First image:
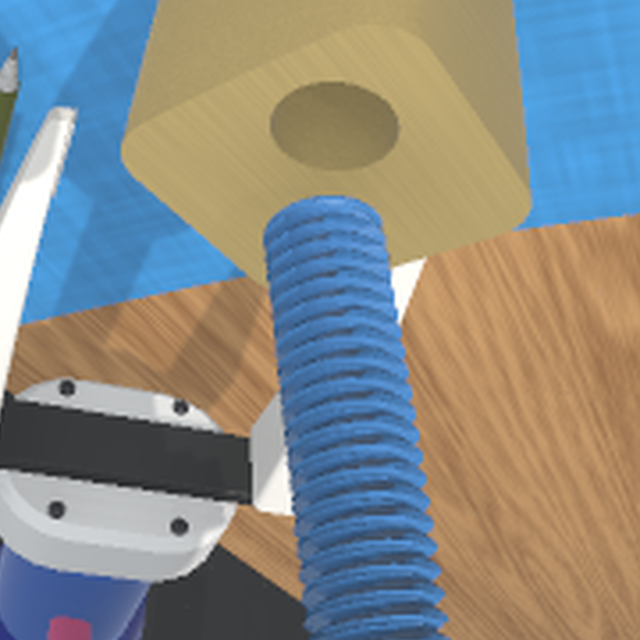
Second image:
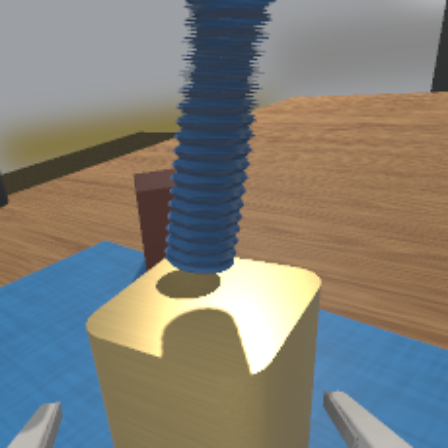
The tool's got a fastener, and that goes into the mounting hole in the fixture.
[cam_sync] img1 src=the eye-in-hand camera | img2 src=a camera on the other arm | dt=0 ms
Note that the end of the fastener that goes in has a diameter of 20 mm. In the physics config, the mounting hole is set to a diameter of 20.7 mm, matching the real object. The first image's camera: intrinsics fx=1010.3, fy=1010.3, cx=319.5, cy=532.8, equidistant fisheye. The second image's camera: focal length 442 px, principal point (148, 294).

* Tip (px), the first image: (322, 229)
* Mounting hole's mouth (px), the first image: (334, 128)
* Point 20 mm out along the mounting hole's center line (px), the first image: (327, 222)
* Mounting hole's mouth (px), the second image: (188, 282)
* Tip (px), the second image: (199, 260)
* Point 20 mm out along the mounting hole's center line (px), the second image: (183, 223)
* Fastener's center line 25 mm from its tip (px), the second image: (209, 170)
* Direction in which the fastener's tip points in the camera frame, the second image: [-0.05, 0.88, 0.47]
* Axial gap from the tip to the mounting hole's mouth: 12 mm
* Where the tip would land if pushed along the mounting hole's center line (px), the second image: (202, 298)
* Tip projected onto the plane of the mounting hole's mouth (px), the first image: (327, 173)

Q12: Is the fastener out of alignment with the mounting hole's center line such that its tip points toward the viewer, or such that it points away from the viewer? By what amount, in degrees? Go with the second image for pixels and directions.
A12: 2° toward

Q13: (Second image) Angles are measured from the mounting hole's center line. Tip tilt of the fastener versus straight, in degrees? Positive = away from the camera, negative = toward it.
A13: -2°

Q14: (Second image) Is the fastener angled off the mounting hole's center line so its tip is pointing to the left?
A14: Yes

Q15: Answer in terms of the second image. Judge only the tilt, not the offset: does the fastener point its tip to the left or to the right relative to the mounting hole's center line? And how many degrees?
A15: 10° left

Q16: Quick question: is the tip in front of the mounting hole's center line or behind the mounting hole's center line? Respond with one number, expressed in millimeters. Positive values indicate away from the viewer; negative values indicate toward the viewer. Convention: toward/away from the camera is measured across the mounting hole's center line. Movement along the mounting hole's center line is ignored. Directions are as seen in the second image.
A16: -10

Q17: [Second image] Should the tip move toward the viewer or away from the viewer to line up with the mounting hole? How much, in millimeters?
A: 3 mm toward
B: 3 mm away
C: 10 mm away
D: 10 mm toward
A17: C

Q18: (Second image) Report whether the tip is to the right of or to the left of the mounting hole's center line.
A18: Right
